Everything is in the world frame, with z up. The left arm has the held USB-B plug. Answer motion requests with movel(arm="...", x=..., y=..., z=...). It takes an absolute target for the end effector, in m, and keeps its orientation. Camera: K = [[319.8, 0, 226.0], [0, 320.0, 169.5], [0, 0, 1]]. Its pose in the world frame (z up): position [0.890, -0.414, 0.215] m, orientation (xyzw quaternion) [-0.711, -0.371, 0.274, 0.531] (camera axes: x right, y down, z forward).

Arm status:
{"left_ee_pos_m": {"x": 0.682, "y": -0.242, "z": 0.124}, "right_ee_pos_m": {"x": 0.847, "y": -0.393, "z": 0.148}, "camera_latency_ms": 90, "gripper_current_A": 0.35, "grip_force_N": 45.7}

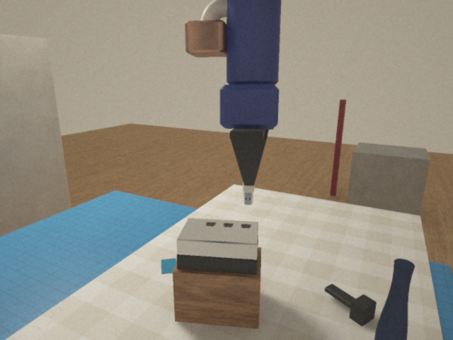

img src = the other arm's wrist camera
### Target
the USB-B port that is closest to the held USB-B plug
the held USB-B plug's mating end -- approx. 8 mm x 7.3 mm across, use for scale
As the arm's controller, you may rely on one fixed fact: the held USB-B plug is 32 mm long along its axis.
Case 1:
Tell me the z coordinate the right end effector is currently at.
0.148 m
